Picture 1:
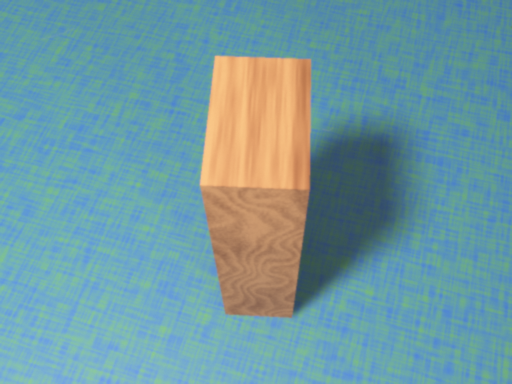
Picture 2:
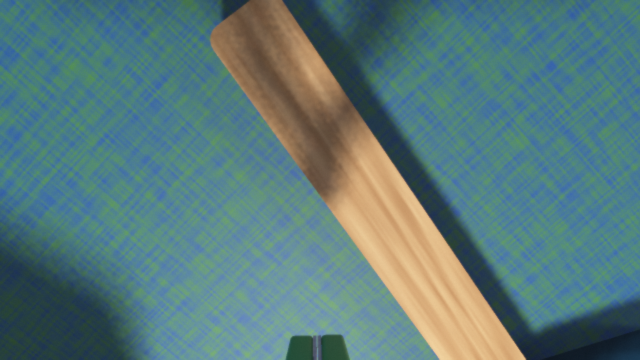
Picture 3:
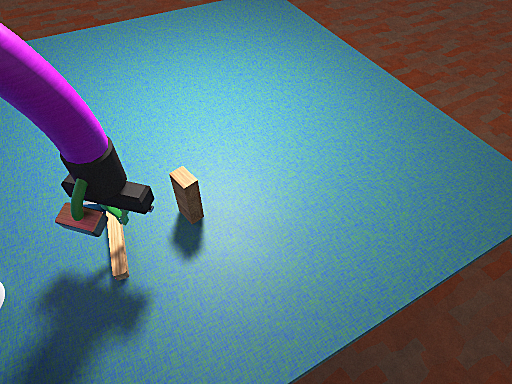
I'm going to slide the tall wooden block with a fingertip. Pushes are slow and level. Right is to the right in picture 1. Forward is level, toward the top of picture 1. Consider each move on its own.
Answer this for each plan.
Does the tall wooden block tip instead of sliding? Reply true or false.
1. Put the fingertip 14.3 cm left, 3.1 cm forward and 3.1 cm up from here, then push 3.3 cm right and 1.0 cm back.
true
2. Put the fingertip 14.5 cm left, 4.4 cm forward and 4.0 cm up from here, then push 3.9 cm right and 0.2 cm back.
true
